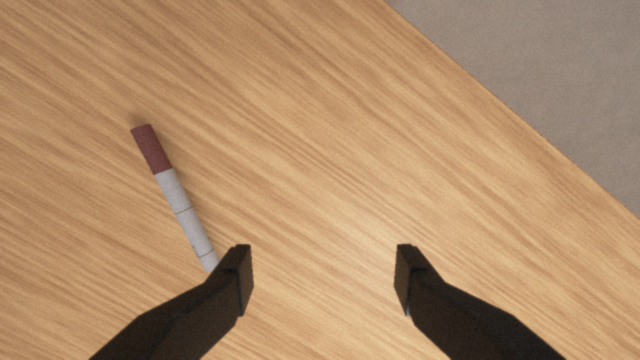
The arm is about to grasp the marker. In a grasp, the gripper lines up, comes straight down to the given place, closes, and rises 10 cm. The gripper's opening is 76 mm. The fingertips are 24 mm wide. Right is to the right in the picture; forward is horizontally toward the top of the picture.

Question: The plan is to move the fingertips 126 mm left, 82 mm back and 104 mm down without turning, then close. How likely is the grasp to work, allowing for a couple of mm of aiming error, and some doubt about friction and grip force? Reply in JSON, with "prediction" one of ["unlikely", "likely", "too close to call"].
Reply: {"prediction": "unlikely"}

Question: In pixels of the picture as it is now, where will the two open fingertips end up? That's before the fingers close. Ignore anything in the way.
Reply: [157, 277] and [233, 277]

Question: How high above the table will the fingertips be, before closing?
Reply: 4 mm

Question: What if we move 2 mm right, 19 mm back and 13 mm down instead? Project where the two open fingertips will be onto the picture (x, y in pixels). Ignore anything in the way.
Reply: [264, 281] and [390, 281]

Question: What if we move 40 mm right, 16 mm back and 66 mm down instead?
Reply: [325, 235] and [421, 235]

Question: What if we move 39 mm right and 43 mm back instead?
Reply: [324, 331] and [456, 331]
